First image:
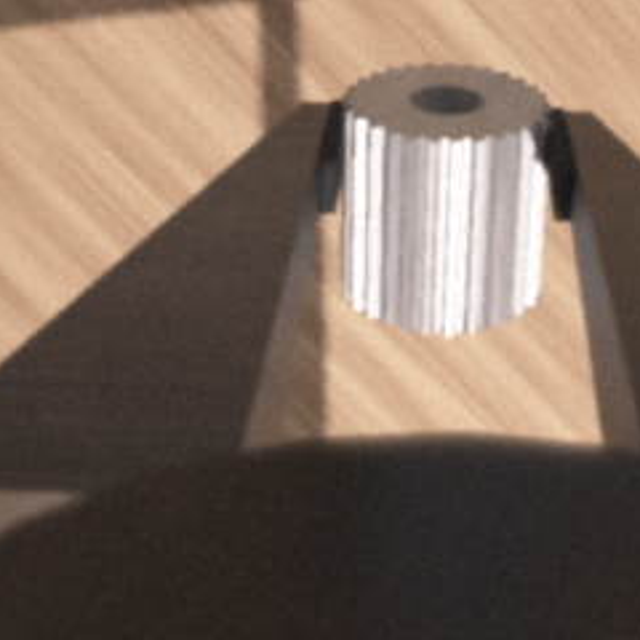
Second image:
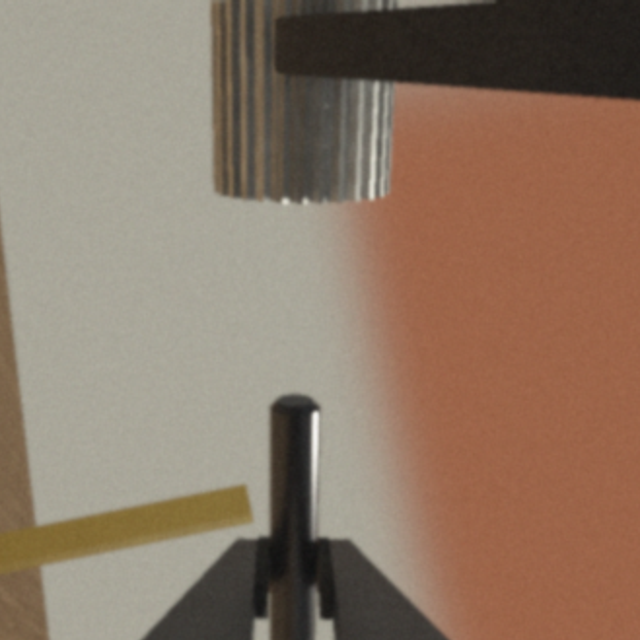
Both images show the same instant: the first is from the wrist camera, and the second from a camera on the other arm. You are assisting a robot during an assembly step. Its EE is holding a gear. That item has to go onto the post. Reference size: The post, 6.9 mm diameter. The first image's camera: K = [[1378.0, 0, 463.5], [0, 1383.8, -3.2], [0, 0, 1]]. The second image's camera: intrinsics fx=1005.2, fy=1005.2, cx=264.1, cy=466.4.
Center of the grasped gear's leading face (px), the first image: (440, 281)
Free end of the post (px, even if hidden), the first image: (422, 486)
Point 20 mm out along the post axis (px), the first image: (427, 334)
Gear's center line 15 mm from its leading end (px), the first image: (444, 154)
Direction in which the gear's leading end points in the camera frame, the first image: [-0.04, 0.95, 0.31]
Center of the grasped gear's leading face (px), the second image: (301, 190)
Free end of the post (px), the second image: (295, 399)
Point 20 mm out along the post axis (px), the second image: (296, 248)
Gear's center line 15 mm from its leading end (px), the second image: (303, 59)
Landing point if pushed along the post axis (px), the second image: (298, 396)
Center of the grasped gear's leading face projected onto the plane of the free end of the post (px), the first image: (431, 490)
